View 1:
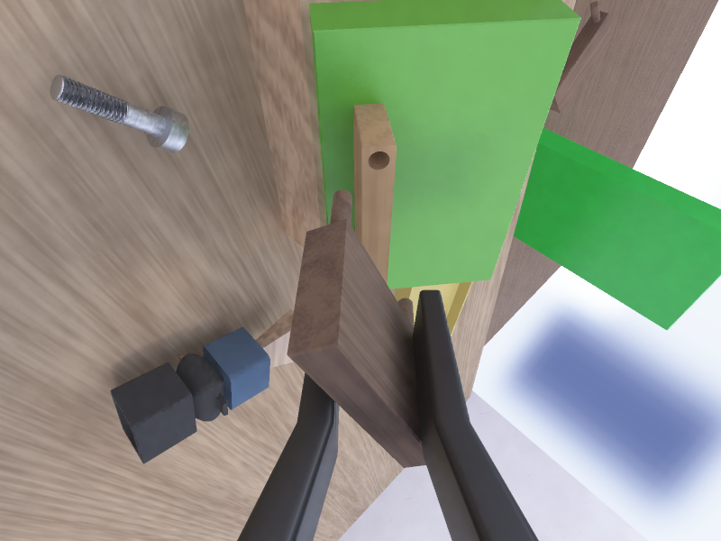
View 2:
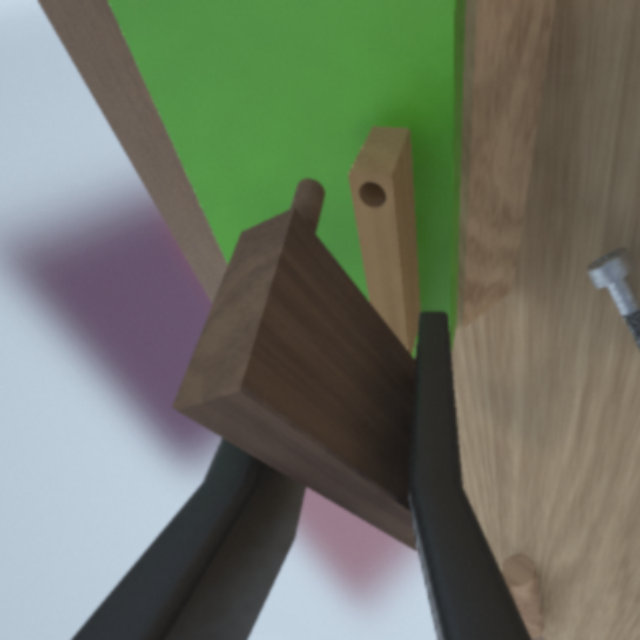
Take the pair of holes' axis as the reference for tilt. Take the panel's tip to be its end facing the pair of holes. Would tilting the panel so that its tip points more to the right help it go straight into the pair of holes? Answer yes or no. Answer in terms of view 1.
no
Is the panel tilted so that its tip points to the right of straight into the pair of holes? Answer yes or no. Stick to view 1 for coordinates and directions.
yes
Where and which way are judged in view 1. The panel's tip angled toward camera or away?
away
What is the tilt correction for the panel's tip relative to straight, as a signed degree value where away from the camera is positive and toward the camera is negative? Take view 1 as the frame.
-3°
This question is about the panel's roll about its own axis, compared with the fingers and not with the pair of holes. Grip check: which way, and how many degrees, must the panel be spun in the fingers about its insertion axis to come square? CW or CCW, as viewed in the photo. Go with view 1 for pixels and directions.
CW 24°
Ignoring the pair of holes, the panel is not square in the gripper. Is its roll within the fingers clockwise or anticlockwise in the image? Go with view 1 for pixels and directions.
Anticlockwise
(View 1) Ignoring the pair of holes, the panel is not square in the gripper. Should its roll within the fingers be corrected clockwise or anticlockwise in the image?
Clockwise
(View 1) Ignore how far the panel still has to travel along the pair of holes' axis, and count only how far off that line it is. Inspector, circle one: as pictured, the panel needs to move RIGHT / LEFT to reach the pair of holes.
Right
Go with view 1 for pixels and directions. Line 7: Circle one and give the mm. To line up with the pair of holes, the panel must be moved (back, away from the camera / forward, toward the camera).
Forward, toward the camera, 5.5 mm
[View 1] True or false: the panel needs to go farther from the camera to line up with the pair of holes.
False
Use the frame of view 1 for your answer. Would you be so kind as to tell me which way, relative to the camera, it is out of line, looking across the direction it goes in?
Away from the camera
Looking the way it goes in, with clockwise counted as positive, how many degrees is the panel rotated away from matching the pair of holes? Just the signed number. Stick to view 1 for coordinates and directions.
-24
